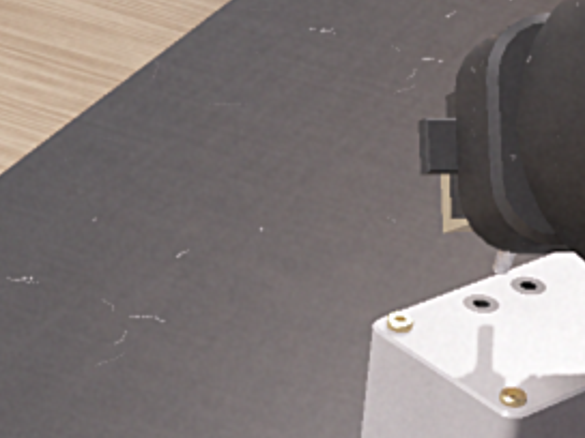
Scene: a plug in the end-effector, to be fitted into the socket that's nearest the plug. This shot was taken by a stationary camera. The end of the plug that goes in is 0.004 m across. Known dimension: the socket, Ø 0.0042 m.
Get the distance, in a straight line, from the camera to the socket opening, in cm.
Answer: 64.2 cm

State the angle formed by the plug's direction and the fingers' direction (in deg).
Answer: 53

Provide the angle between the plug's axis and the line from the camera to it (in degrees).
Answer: 61

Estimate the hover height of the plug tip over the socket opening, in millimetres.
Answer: 9

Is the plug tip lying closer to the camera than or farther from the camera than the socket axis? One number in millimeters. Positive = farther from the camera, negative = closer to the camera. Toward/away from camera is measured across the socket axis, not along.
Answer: 1

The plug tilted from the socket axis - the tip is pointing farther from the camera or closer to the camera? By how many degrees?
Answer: Unclear from this view: somewhere between 6° closer and 28° farther. A closer look or another angle would help.

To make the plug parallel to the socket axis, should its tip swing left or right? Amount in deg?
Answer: Hard to tell from this view: probably between 2° right and 32° right. A closer look or another angle would help.

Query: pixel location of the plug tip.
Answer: [499, 271]

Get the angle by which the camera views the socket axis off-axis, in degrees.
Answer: 60

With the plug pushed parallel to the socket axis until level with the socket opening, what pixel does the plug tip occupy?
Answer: [495, 303]

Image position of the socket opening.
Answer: [481, 303]

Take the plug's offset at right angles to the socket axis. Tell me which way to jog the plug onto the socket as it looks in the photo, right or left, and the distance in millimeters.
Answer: Left, 3 millimeters

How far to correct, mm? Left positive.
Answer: 3 mm
